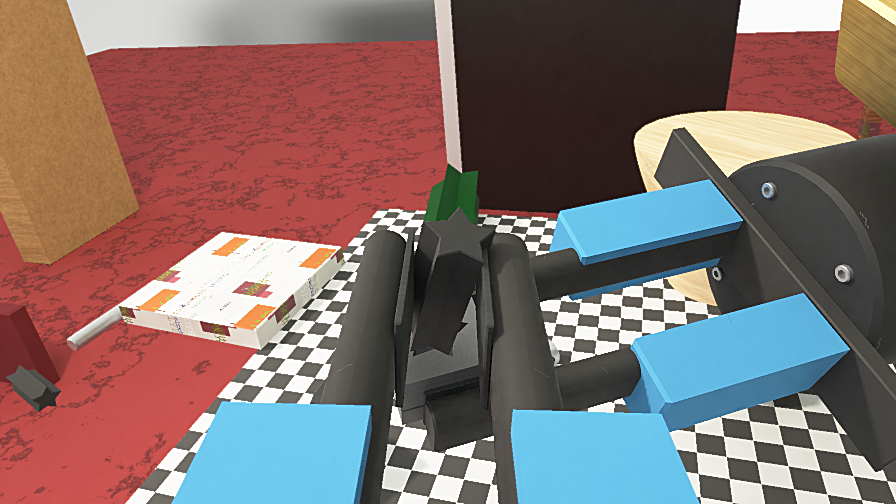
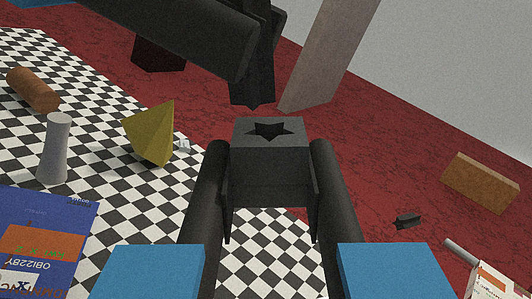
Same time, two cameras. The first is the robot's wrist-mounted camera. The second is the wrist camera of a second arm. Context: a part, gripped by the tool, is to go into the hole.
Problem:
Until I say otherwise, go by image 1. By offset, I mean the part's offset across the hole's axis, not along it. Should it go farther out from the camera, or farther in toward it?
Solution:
Farther out from the camera, 5.9 mm.
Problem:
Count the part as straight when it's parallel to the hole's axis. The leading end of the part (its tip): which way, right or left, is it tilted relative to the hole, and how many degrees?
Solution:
Left, 10°
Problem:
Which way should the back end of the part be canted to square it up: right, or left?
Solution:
It should be canted left.
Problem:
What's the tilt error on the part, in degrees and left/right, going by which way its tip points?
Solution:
10° left
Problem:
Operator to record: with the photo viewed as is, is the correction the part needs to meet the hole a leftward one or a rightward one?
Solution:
Rightward
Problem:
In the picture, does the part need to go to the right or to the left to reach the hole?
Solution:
It needs to go to the right.
